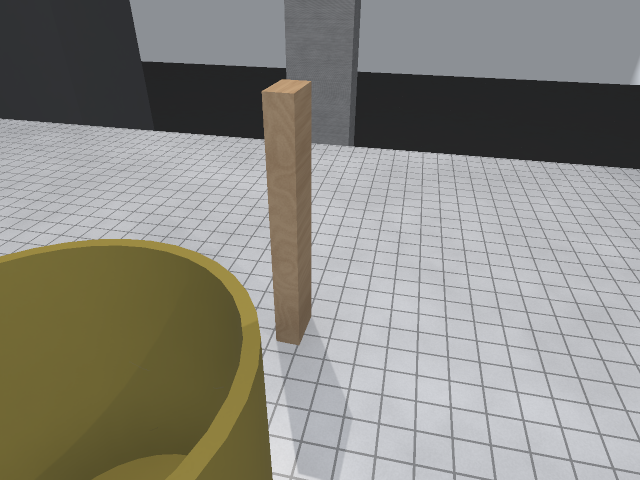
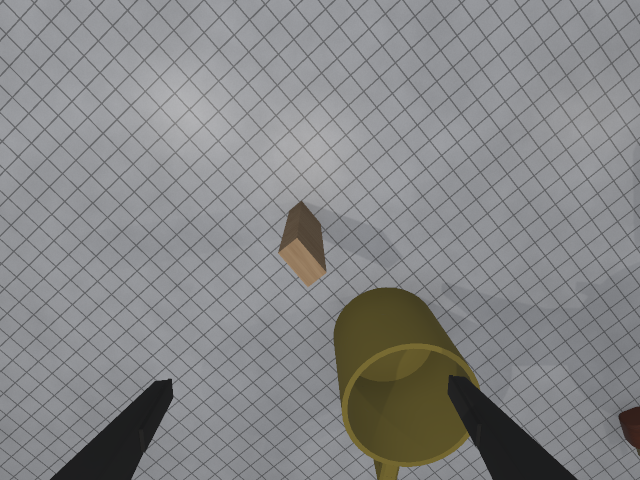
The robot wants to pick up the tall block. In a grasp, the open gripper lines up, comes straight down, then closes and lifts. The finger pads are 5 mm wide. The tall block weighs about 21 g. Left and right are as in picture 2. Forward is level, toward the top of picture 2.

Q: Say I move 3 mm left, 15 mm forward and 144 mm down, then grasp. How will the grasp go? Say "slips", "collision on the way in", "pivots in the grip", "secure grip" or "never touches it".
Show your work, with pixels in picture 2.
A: Open fingertips: (246, 212) and (363, 212)
Their height above the table: 96 mm
Way in: clear.
Between the pads: nothing. They close 5 mm to the side of it.
Answer: never touches it
